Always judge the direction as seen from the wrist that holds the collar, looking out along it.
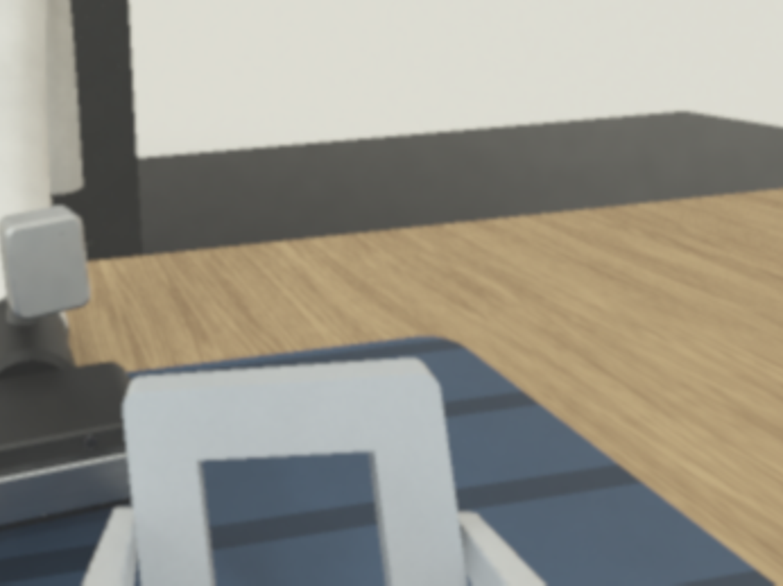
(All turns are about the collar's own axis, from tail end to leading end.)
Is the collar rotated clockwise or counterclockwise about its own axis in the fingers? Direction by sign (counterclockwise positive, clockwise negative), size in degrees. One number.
4
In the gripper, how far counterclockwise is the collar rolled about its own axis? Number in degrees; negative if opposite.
4
